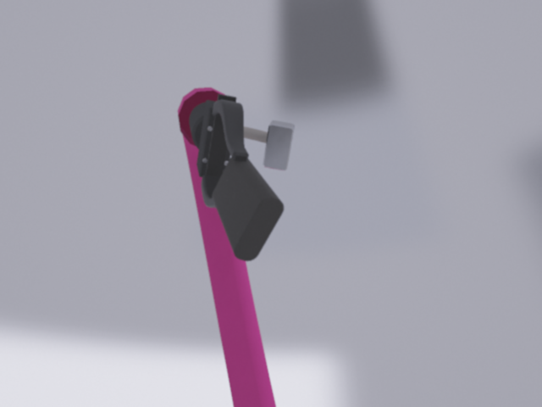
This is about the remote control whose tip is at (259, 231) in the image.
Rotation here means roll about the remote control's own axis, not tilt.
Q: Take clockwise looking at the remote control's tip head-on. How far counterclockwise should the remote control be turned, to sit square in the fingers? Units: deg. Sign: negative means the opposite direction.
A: +17.1

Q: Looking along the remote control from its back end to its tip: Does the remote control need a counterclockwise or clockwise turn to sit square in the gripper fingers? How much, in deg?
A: Clockwise, 17.1 deg
